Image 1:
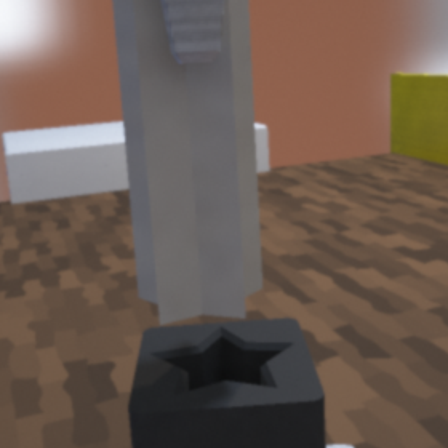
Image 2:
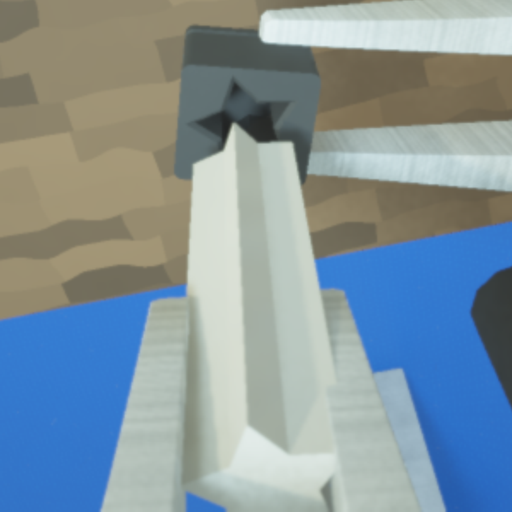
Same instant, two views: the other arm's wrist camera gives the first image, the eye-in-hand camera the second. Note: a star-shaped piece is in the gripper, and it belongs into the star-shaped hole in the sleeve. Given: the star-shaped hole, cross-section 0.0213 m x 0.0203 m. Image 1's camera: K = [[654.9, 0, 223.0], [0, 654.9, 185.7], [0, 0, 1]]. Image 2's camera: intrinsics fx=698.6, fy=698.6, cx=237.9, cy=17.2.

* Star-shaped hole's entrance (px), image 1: (223, 359)
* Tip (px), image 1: (201, 300)
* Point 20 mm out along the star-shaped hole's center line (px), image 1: (215, 241)
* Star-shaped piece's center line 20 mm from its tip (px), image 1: (193, 178)
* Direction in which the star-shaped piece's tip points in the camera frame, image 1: [0.06, 0.98, 0.20]
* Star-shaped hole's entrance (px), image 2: (245, 128)
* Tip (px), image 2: (246, 166)
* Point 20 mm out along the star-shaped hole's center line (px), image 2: (250, 182)
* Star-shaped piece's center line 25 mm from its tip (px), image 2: (252, 249)
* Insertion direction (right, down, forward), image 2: [-0.03, -0.37, 0.93]
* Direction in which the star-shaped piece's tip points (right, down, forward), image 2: [-0.03, -0.37, 0.93]
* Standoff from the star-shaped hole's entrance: 10.4 mm
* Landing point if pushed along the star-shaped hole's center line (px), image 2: (244, 139)
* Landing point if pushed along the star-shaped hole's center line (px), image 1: (205, 360)
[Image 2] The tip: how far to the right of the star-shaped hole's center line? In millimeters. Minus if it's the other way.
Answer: -0.5
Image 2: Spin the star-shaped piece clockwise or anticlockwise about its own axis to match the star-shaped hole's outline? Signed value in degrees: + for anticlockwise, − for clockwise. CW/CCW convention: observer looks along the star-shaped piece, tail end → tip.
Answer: -1
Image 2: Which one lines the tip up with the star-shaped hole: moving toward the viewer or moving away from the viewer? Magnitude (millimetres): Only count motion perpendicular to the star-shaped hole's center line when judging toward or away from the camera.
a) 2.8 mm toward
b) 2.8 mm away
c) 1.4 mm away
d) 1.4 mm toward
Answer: a
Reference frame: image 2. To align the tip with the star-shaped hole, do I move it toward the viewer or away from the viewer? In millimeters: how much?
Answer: 2.8 mm toward
